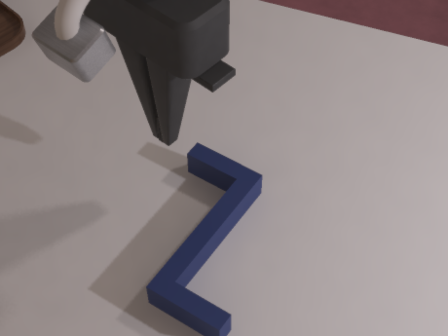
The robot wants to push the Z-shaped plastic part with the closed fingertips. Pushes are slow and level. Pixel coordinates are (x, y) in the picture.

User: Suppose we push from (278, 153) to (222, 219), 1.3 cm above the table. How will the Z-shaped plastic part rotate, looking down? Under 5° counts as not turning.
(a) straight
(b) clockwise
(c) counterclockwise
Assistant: a
